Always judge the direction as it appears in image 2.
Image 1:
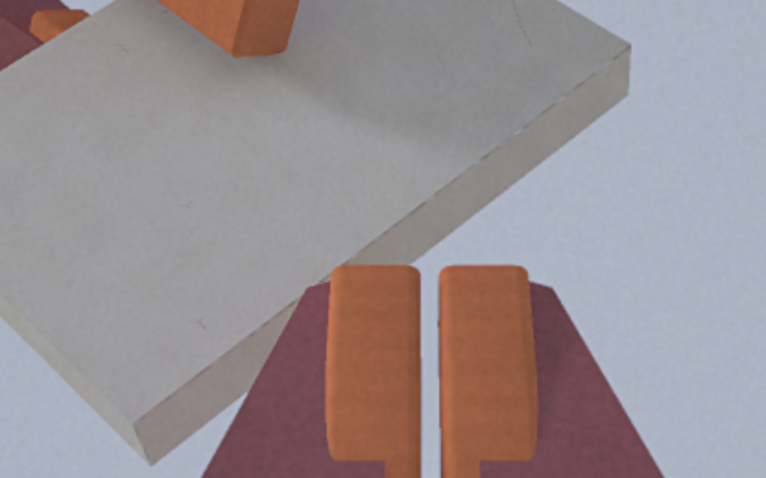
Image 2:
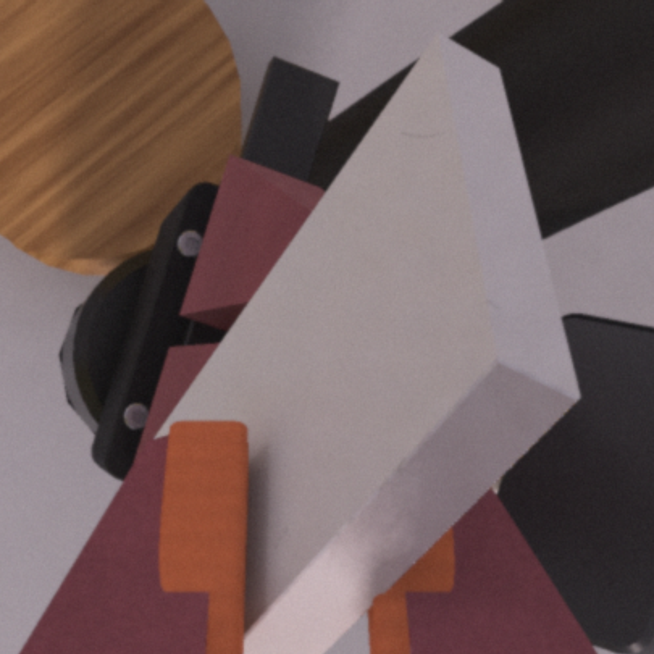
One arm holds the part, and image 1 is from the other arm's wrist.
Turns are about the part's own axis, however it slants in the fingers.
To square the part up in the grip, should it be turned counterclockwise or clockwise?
counterclockwise
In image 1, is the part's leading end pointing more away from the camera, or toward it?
toward
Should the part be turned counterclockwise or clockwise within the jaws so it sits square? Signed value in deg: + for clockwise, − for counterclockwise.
-30.4
